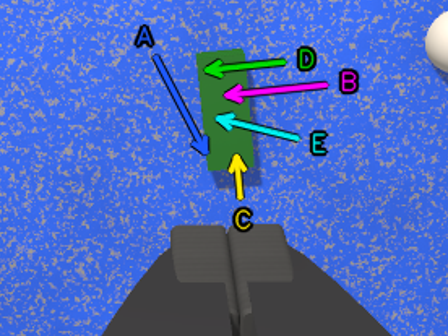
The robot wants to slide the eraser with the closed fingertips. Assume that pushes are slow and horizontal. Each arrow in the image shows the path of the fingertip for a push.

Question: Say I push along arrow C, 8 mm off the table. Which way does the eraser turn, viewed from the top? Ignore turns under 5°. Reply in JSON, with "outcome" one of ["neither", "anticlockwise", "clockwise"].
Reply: {"outcome": "neither"}
